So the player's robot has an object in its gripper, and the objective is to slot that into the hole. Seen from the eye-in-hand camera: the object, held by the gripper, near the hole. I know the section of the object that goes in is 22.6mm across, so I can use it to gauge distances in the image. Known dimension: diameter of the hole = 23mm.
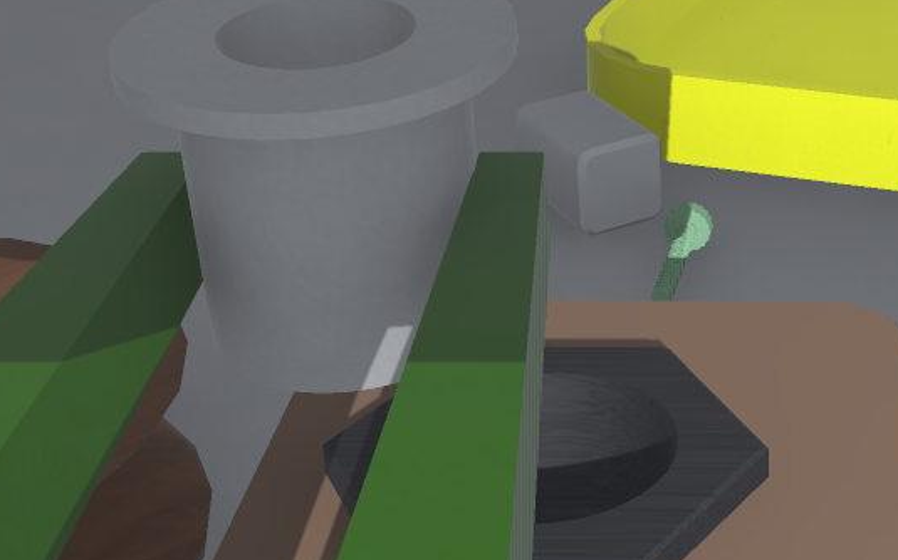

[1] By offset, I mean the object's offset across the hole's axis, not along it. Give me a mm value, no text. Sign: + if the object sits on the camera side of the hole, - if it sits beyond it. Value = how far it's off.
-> -4.7
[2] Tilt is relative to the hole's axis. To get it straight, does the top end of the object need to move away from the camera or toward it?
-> Away
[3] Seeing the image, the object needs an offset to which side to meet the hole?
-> The right
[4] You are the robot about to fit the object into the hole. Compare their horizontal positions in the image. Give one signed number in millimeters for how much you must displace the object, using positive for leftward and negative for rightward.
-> -15.0 mm
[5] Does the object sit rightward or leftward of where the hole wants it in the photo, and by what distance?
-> Leftward, 15.0 mm
